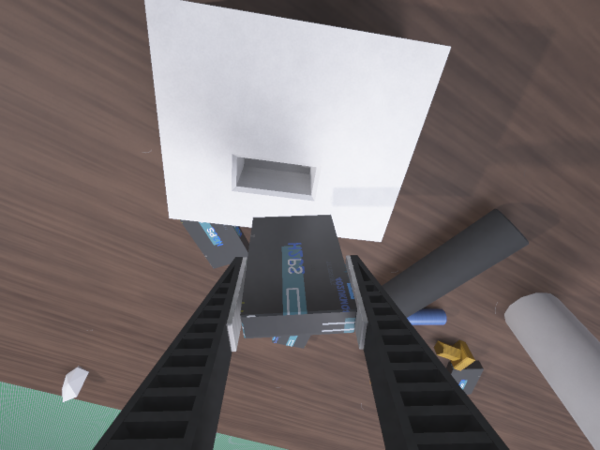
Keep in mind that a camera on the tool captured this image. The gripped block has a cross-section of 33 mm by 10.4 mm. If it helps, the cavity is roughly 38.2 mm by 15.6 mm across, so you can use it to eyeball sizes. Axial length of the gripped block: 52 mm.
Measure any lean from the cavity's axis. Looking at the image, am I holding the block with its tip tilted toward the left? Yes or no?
Yes
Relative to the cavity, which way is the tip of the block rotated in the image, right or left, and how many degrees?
Left, 3 degrees
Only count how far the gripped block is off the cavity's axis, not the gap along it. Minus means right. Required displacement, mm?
9.4 mm
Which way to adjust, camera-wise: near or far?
Near.
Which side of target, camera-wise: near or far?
Far.
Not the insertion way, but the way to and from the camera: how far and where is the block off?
9.2 mm too far from the camera
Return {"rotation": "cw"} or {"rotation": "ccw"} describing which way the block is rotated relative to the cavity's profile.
{"rotation": "ccw"}
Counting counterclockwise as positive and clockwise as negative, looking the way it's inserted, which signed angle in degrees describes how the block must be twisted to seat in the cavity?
-8°
